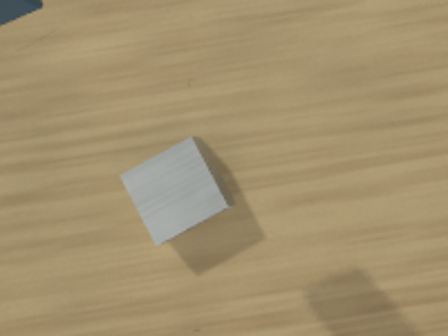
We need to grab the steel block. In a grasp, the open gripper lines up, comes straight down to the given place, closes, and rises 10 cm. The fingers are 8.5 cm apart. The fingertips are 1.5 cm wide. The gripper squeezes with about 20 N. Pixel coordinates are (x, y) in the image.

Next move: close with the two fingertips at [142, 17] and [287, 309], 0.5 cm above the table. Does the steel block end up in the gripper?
Yes
